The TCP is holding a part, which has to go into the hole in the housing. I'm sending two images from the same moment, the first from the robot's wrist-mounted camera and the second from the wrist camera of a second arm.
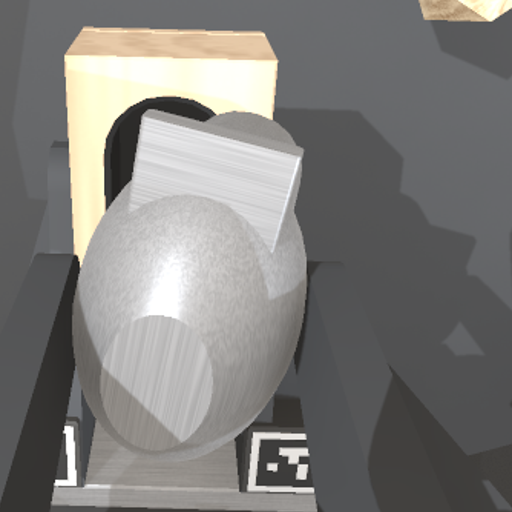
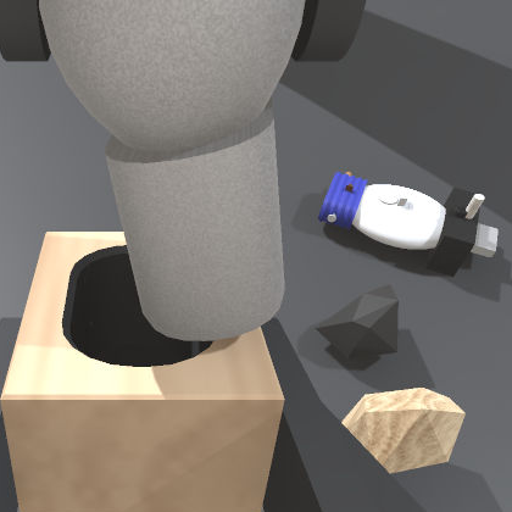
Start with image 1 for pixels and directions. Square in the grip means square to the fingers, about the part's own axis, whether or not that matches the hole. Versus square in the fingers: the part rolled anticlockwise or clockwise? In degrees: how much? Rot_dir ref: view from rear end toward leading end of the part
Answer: clockwise, 9.3 degrees
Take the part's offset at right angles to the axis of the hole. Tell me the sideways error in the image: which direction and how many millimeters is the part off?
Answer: Right, 10.5 mm
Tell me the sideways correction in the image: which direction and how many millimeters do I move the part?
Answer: Left, 10.5 mm
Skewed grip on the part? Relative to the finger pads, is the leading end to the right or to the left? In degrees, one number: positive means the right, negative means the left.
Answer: 12.2
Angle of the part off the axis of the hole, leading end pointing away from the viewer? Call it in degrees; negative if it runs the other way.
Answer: 1.4
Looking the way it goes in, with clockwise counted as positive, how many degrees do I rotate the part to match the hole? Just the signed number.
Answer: -9.3
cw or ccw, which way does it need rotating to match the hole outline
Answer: ccw
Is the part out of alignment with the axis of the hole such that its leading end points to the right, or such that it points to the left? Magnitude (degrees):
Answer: right, 12.1 degrees
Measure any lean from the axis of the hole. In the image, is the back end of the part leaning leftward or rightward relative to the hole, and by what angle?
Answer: Leftward, 12.1°
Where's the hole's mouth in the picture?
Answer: x=168, y=198
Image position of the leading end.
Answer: x=233, y=204
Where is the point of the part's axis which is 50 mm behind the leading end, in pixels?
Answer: x=157, y=382
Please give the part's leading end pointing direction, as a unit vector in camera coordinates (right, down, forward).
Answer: [0.23, -0.49, 0.84]
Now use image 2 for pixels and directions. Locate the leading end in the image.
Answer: x=215, y=279
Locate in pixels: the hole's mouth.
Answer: x=139, y=295
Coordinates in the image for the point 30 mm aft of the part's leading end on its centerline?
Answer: x=181, y=43
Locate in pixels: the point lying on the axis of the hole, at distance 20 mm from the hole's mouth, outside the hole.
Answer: x=141, y=153
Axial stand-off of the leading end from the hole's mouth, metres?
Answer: 0.0025 m
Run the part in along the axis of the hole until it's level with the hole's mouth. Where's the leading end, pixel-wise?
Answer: x=213, y=294
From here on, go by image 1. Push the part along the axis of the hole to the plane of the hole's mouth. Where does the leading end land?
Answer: x=232, y=198
